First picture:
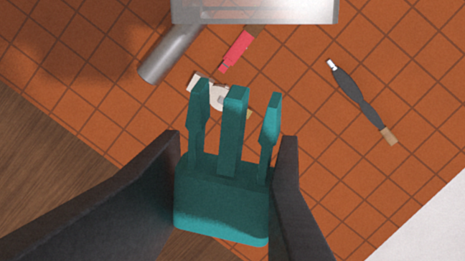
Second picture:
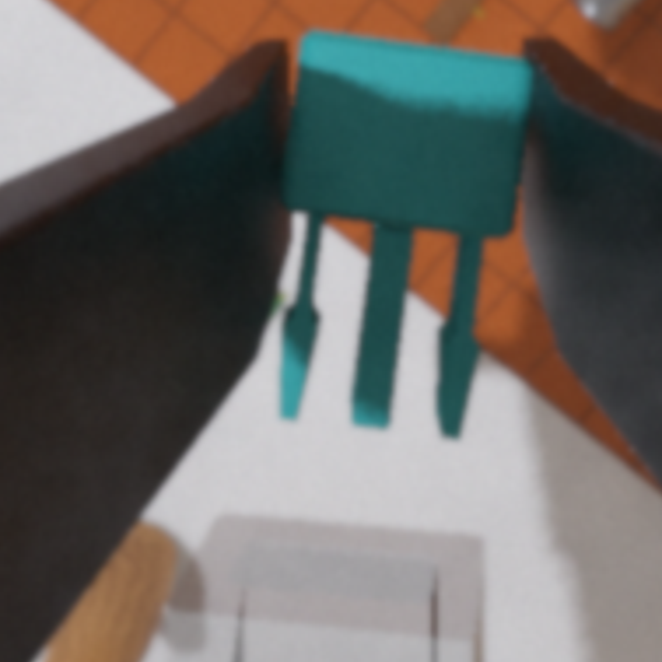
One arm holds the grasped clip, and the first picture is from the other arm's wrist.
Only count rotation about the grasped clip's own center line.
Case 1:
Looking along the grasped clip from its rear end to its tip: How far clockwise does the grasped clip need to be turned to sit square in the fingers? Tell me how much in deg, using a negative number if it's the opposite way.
4

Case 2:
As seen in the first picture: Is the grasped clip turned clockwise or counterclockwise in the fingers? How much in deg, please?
4 degrees clockwise
